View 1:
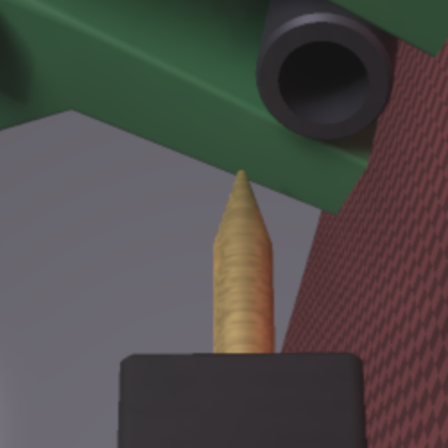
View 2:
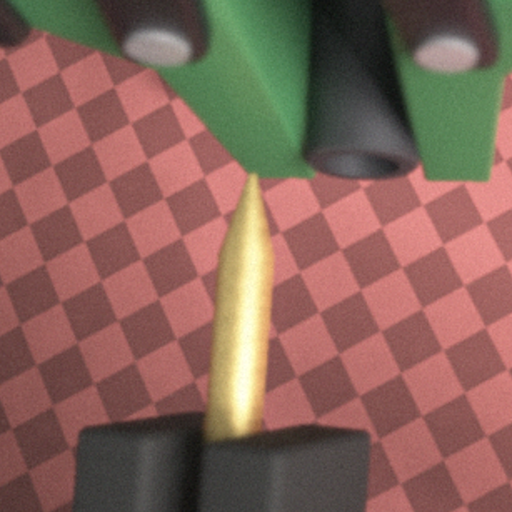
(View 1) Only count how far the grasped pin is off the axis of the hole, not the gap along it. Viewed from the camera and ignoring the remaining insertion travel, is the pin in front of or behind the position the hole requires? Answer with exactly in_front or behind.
behind
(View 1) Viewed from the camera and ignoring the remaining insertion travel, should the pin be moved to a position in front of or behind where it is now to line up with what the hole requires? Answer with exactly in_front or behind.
in_front
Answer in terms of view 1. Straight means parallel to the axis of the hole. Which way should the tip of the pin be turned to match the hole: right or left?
Right
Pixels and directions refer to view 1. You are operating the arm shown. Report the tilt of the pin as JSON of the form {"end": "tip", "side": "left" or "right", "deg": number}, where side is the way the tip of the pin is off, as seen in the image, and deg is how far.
{"end": "tip", "side": "left", "deg": 10}
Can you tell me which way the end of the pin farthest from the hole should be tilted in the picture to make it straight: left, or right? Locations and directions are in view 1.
Left
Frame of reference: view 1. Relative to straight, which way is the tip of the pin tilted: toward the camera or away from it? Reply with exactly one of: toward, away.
toward
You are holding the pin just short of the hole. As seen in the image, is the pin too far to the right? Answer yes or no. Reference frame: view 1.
No
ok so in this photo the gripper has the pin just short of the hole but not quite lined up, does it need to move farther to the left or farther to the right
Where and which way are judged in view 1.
farther to the right
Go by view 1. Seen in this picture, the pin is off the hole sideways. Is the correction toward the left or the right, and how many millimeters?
Toward the right, 6 mm
